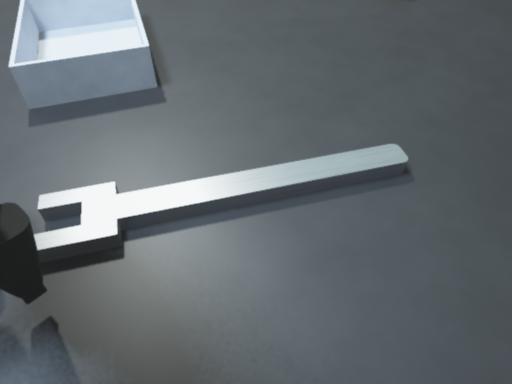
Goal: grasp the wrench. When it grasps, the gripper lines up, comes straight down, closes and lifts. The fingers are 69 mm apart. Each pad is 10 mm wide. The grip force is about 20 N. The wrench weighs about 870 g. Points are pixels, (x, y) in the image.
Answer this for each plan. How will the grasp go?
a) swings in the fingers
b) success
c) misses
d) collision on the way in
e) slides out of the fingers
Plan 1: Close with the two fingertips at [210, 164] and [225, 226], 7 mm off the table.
b
